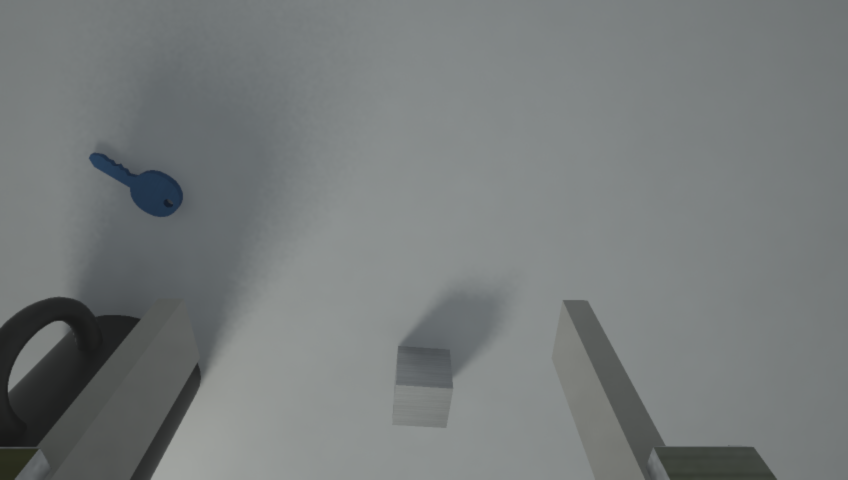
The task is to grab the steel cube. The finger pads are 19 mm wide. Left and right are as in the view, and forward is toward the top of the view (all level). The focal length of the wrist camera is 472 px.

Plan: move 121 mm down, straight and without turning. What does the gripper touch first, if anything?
The table

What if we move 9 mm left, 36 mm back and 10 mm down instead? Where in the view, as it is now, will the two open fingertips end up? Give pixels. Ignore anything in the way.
[206, 395] and [505, 395]

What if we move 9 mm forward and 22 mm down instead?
[218, 252] and [540, 254]

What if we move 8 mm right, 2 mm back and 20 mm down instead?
[250, 289] and [563, 291]

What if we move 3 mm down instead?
[199, 317] and [552, 318]

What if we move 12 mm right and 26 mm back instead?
[255, 395] and [582, 395]

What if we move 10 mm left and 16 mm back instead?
[172, 371] and [512, 372]
